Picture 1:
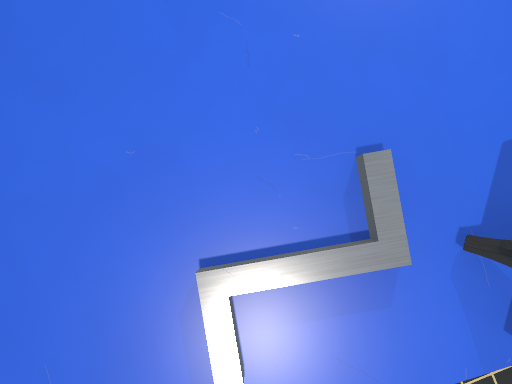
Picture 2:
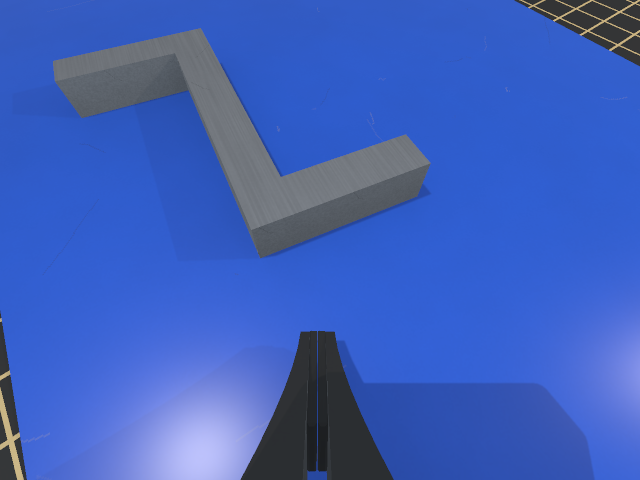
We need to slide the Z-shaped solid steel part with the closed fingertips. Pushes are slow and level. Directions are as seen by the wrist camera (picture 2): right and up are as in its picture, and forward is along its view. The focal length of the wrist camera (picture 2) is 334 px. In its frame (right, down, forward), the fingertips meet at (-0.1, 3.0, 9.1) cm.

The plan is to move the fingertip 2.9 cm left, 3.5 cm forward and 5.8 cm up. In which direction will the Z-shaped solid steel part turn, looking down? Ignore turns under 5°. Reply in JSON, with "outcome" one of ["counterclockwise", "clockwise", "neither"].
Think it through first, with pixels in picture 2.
The push goes from (317, 350) to (240, 164).
In picture 2, it goes mostly up.
The center of mass is at (225, 125). Projected to the push's height, it's at (227, 132).
The push's line passes through the center of mass.
Pushing up, through the center of mass, slides it with almost no turn.
Answer: {"outcome": "neither"}

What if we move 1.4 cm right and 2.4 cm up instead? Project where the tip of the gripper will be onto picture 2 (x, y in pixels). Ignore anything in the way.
(370, 261)

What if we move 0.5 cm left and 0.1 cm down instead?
(299, 354)
